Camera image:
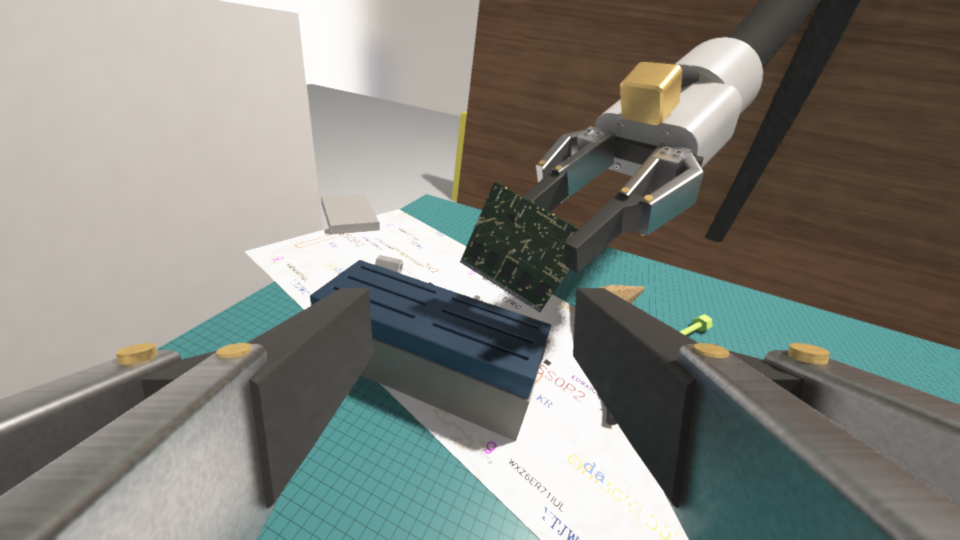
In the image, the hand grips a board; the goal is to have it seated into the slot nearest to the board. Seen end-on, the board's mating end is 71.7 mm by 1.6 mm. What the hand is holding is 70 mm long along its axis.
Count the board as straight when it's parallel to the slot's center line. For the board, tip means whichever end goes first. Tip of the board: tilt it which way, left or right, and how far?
14° to the right

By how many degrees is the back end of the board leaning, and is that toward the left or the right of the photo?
14°, toward the right.

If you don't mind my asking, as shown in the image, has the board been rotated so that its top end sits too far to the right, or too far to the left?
Its top end sits 14° too far to the right.

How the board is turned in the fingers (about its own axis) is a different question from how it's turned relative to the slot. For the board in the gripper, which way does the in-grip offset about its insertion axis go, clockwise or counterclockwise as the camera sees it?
counterclockwise

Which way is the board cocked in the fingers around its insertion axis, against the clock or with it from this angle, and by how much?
Against the clock, 25°

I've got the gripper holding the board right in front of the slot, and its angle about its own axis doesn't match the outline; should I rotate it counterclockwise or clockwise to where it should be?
Rotate it 4° counterclockwise.

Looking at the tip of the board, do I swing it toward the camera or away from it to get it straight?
Toward
